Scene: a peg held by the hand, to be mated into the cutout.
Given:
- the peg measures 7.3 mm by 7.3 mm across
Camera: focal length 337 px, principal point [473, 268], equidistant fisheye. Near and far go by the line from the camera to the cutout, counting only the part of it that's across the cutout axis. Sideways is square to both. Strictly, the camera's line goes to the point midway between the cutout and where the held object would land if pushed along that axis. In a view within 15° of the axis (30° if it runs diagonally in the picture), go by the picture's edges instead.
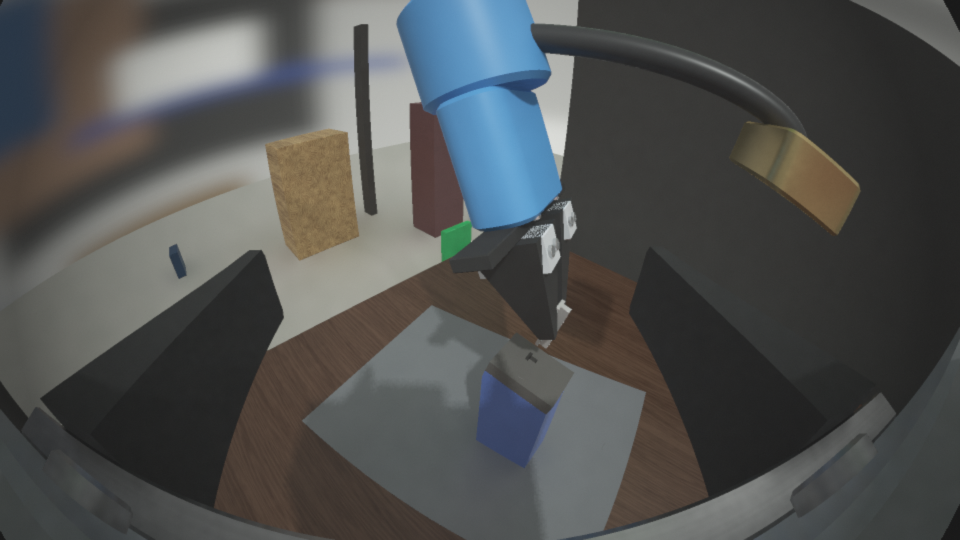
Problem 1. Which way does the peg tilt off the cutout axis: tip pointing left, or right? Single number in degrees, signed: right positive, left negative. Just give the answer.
1
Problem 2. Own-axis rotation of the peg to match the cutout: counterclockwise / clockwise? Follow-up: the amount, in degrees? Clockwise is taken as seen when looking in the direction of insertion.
Unclear from this view: probably between 10 degrees clockwise and 19 degrees counterclockwise. A closer look or another angle would help.
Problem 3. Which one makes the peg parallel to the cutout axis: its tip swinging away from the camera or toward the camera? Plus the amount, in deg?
toward, 8 degrees
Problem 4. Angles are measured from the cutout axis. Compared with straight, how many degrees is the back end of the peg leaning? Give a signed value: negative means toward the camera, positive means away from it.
-8°
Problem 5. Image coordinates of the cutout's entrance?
[532, 358]
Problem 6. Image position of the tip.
[542, 343]
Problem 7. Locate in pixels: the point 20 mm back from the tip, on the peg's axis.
[552, 326]
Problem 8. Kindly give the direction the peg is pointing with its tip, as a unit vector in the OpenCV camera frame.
[-0.13, 0.66, 0.74]
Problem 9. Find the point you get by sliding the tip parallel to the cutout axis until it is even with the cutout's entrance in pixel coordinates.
[531, 360]
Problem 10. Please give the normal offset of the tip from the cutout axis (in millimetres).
2.1 mm
